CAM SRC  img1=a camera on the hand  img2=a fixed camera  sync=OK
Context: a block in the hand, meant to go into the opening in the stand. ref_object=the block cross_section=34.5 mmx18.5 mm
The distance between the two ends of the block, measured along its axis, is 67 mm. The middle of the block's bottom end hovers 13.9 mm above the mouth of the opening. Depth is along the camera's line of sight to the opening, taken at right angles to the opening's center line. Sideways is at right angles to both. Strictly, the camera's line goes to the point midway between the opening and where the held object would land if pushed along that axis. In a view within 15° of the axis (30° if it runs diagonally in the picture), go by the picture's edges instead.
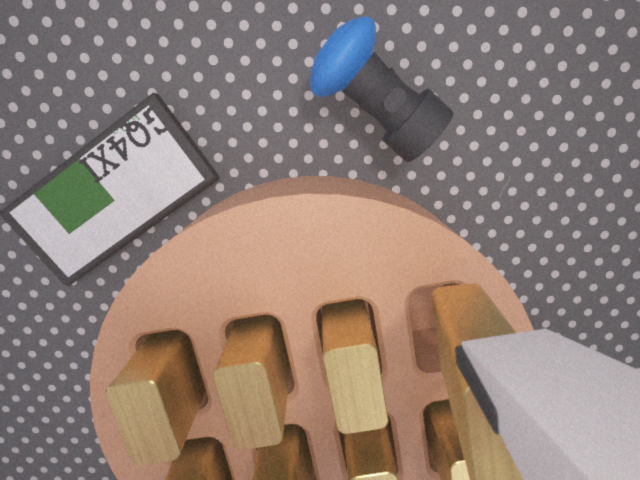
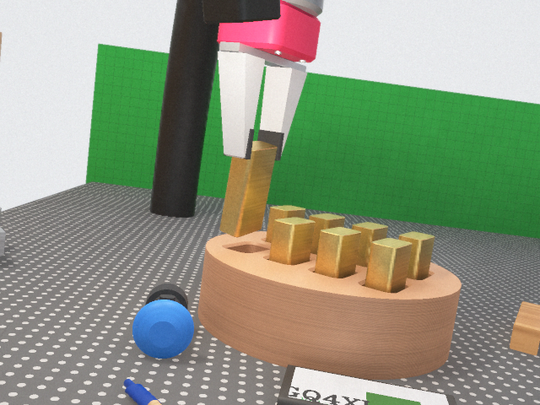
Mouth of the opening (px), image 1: (442, 332)
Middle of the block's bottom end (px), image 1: (461, 329)
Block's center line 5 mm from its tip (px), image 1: (464, 335)
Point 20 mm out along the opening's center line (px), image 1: (458, 359)
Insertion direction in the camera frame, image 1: [-0.01, -0.28, 0.96]
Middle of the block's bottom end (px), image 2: (240, 229)
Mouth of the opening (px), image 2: (248, 246)
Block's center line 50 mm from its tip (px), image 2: (252, 167)
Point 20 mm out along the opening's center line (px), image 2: (251, 221)
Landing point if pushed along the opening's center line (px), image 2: (238, 246)
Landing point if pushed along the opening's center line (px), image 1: (449, 312)

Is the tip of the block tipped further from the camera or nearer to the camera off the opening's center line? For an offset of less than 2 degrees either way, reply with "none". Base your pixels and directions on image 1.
Further

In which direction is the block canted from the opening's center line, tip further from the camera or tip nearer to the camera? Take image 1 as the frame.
Further

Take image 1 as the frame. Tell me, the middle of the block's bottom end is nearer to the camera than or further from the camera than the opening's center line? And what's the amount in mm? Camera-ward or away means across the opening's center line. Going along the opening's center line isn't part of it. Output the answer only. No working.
Nearer, 5.9 mm

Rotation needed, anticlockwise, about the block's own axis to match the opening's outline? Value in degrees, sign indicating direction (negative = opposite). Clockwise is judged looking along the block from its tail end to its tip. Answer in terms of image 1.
0

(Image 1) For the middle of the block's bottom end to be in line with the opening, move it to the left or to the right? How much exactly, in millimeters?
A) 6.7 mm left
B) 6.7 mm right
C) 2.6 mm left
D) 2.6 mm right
A

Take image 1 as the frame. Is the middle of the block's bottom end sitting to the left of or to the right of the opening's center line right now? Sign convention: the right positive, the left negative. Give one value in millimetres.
6.7

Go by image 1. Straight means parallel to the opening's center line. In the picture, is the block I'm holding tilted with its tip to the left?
No
